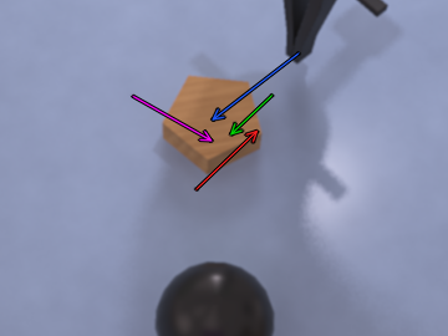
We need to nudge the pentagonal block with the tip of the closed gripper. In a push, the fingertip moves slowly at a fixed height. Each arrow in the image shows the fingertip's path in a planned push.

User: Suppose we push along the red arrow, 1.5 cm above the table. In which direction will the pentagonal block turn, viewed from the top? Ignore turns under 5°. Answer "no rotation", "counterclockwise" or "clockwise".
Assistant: counterclockwise
